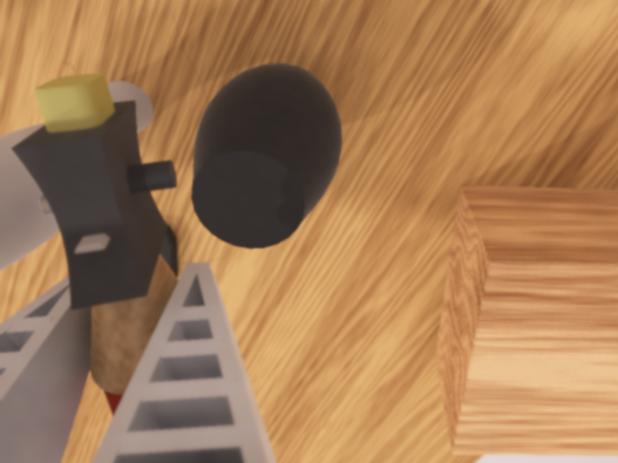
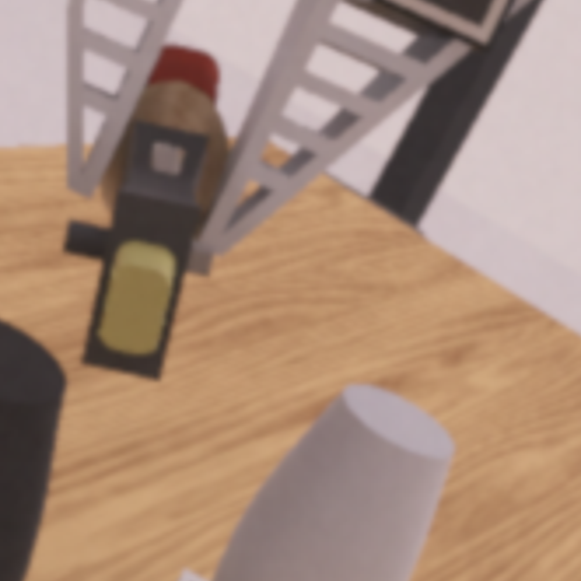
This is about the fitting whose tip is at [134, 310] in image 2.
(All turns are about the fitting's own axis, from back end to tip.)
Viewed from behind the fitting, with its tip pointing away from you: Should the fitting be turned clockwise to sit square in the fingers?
No
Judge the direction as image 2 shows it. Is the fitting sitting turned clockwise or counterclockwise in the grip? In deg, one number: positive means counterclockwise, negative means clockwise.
+12.7
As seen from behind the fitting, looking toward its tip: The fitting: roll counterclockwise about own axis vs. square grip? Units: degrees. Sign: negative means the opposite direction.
-12.7
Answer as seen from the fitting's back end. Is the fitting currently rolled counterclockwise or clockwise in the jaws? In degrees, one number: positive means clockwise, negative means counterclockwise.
+12.7
